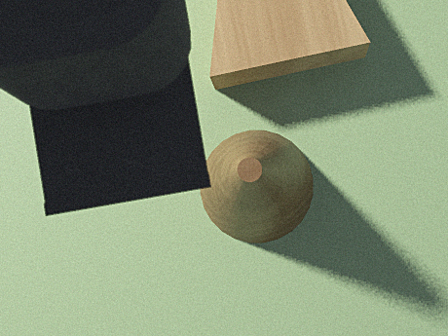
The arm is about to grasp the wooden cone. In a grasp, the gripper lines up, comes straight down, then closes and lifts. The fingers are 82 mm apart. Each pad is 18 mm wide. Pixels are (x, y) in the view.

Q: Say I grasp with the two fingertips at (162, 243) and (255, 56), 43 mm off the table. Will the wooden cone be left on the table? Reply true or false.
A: true
